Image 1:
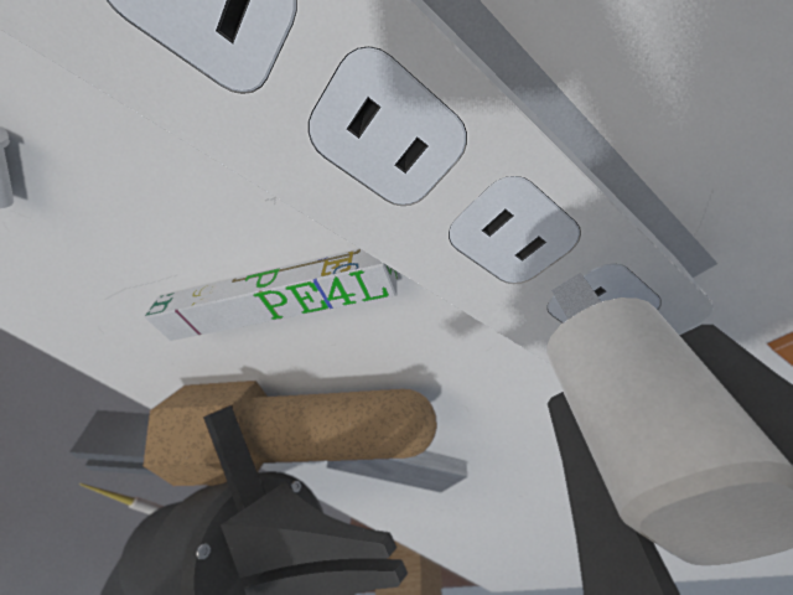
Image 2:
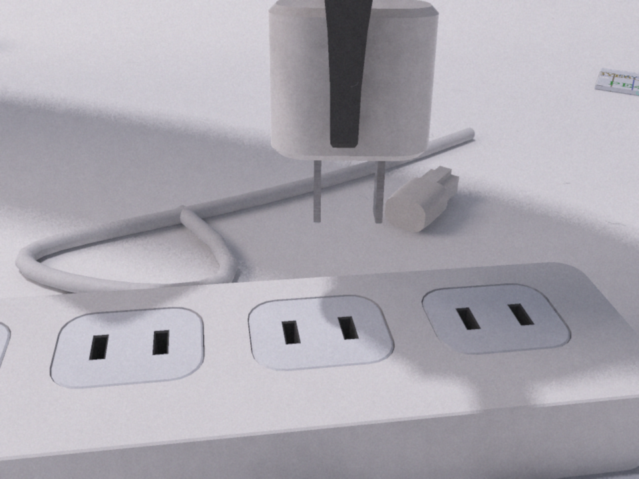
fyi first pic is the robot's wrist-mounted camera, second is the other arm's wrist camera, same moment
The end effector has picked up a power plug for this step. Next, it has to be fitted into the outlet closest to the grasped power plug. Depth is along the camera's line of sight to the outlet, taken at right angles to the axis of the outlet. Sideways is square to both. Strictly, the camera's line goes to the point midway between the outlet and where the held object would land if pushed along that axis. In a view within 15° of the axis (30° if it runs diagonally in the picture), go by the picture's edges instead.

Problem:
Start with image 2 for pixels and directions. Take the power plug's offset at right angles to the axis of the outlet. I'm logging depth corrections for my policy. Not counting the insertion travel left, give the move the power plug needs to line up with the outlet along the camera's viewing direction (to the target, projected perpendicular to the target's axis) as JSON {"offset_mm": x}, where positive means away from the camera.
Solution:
{"offset_mm": -7}
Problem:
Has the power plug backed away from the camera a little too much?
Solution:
Yes
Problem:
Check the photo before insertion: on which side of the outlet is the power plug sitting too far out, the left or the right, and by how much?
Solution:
The right, 5 mm
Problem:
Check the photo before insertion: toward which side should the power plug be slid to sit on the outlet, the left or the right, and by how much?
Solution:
The left, 5 mm
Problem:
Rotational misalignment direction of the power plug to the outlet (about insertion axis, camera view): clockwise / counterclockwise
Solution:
clockwise
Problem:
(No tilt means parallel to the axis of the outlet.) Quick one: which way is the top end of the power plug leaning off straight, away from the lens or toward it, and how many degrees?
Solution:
Away from the lens, 6°
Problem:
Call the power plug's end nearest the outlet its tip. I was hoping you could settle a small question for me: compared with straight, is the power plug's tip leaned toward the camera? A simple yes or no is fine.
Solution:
Yes
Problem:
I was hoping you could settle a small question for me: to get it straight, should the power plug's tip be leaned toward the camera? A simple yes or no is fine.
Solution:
No
